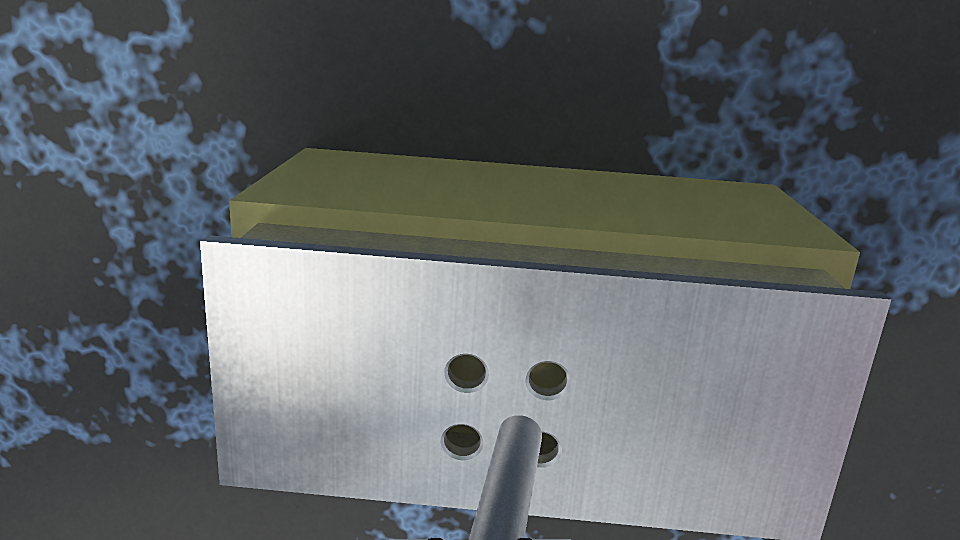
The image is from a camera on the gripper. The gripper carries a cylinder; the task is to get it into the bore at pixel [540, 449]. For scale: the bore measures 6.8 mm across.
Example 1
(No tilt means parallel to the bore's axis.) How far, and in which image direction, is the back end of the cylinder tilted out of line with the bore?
6° to the left

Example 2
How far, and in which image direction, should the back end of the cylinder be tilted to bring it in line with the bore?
6° to the right

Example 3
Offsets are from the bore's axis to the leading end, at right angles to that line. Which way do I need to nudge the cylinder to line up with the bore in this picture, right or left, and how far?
Right, 3.2 mm

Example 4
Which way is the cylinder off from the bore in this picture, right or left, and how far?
Left, 3.2 mm

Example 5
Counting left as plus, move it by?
-3.2 mm

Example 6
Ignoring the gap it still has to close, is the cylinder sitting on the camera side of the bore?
Yes
